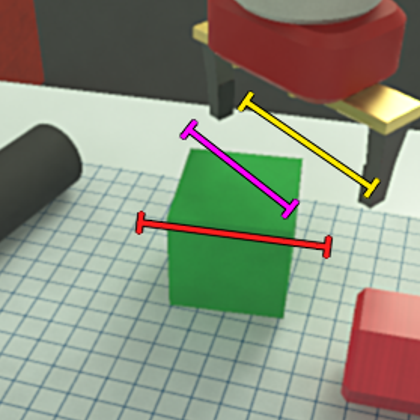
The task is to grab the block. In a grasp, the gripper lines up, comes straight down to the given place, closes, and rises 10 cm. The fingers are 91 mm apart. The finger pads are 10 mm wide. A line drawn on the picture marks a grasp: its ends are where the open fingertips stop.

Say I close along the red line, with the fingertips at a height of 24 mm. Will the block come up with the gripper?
Yes.
